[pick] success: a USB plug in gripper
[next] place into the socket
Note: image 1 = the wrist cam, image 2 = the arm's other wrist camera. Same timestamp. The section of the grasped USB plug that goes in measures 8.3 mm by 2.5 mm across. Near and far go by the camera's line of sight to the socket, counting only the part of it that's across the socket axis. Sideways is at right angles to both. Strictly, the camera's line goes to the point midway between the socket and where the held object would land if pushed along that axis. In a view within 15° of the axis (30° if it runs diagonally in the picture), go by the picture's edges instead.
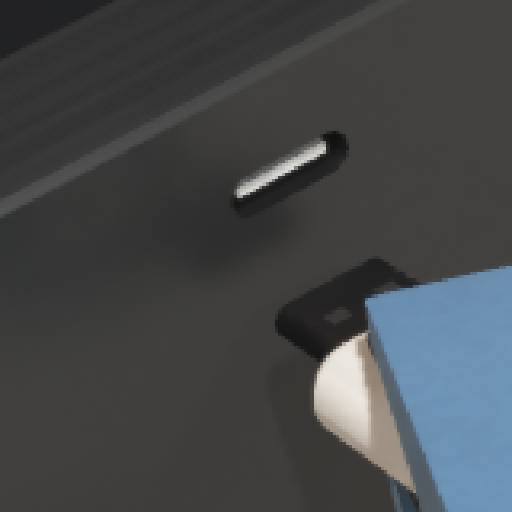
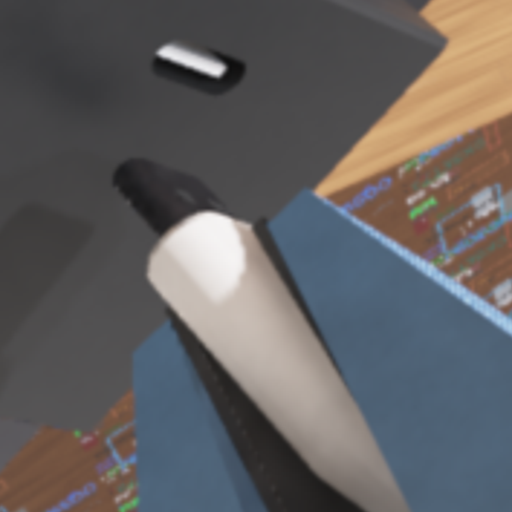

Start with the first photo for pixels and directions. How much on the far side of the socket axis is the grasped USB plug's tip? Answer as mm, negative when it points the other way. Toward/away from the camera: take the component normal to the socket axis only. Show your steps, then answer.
The first photo: tip at (329, 295), socket at (290, 174)
The second photo: tip at (155, 180), socket at (199, 68)
Let g be the gap along the axis, d the offset away from the first photo's camera, and s the offset downward in the first photo
s ≈ 5.0 mm
In the first photo it looks 5.6 mm out along the axis: 0.71 g + 0.7 d - 0.02 s = 5.6
In the second photo it looks -6.6 mm across the axis (right is positive): -0.63 d - 0.78 s = -6.6
Solving: g = 3.8 mm, d = 4.3 mm
=> +4.3
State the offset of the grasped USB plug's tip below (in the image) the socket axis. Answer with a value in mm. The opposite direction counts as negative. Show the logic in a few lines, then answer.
Tip at (329, 295), socket at (290, 174)
Gap along the axis ≈ 3.8 mm
Pushed straight in, it lands at (289, 269)
Its miss has a component of 81.7 px toward the bottom of the picture
Scale that way ≈ 16.27 px/mm
Offset = 81.7 / 16.27 = 5.0 mm
=> +5.0
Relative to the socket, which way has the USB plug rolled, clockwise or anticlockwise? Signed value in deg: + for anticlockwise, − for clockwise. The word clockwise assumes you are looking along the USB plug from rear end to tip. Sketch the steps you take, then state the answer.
Across its tip, its midline runs from (273, 325) to (383, 266)
Matched to the socket, that would run from (274, 326) to (383, 265)
So it's rolled about 2° clockwise
=> -2
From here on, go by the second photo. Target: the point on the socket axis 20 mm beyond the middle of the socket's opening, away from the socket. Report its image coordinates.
(426, 296)
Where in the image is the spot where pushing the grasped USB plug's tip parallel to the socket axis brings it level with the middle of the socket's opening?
(118, 140)
